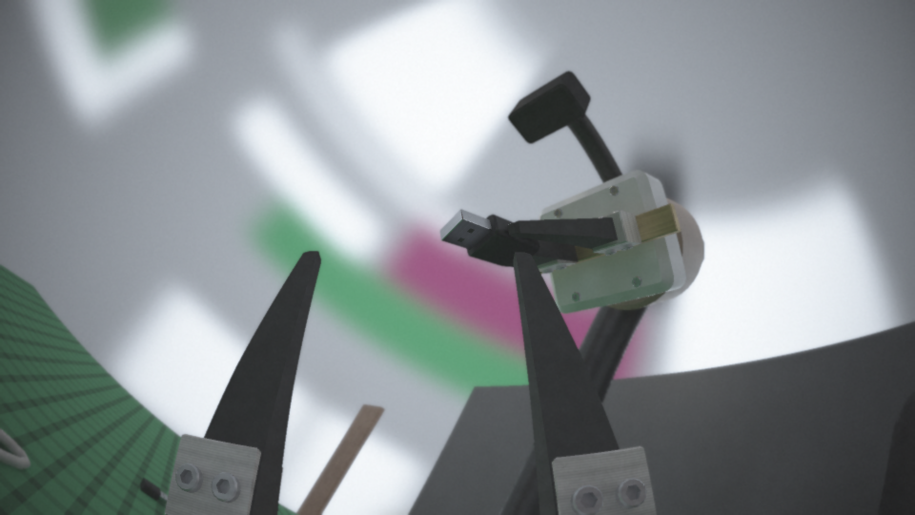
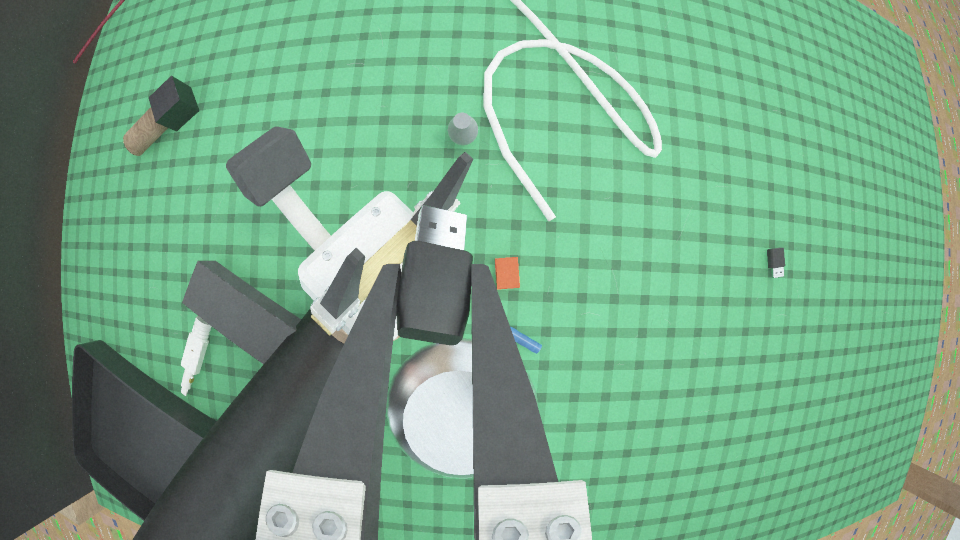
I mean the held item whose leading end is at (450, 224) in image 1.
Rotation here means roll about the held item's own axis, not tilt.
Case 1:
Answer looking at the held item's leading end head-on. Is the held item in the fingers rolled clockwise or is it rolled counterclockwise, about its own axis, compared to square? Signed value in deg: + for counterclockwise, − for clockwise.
+17

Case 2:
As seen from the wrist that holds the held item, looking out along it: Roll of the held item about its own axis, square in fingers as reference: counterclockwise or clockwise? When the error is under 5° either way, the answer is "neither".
Clockwise

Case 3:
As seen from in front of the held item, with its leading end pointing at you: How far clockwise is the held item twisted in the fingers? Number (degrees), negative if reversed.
-17
